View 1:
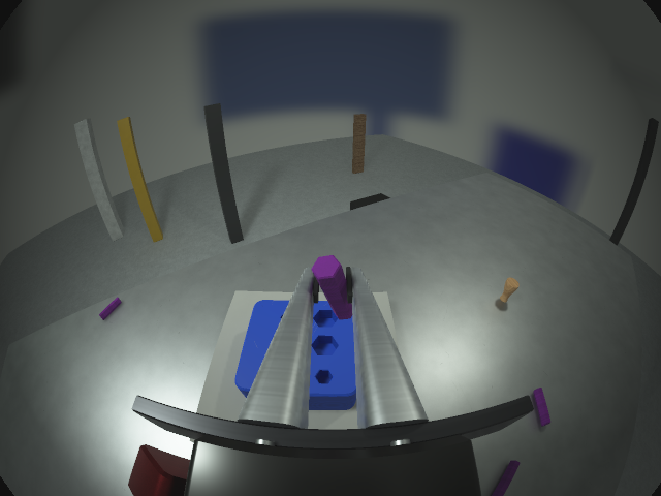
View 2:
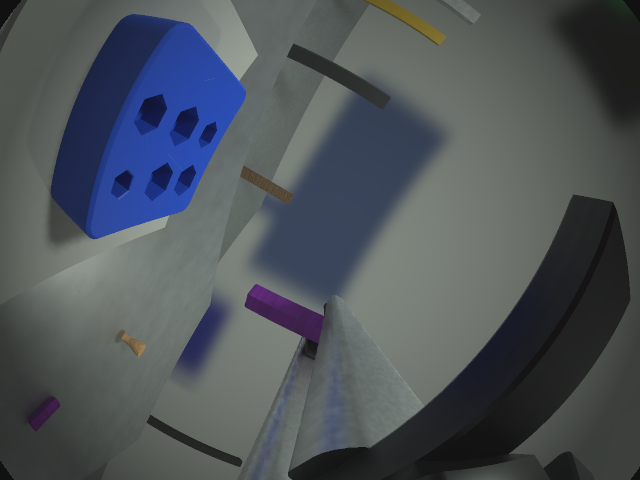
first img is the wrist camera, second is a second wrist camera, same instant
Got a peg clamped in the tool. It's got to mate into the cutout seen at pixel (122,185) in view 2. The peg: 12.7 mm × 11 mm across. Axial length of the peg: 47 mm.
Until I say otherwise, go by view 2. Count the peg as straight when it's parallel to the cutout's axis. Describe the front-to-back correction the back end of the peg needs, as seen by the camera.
Leaning away from the camera
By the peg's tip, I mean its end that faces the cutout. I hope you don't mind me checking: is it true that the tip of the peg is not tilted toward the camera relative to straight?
Yes
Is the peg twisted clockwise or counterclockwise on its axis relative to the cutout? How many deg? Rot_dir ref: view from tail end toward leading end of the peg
0°
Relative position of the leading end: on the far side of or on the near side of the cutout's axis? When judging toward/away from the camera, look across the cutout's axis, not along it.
Far side
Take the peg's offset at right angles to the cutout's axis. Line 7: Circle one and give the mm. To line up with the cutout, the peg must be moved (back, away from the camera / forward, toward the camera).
Forward, toward the camera, 11 mm
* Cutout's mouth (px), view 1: (324, 376)
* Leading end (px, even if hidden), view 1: (344, 310)
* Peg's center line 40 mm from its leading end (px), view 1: (329, 275)
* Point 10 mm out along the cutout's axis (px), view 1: (323, 371)
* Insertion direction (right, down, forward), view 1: [0.00, 0.80, 0.60]
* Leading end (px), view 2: (251, 295)
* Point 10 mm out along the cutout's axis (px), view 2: (136, 194)
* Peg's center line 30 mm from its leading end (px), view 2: (315, 326)
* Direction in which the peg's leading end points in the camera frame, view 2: [-0.91, -0.38, 0.17]
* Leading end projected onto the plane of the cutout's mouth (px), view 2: (122, 209)
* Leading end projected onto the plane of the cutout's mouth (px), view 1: (341, 370)
